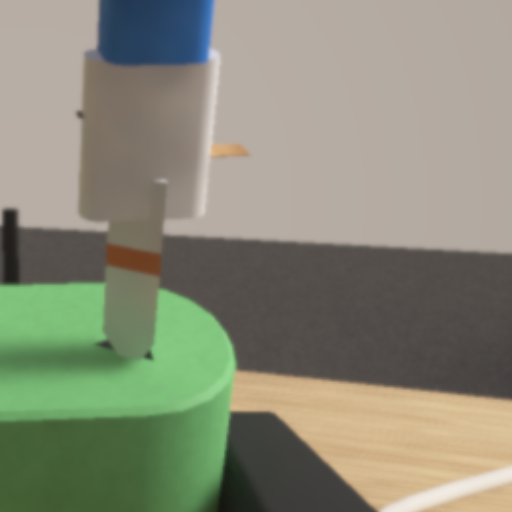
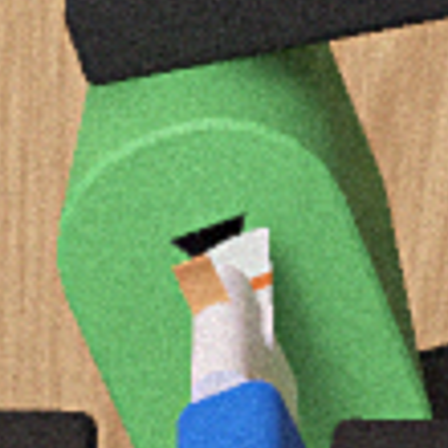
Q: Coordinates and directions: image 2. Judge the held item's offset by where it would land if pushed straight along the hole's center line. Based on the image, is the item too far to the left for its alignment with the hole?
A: No
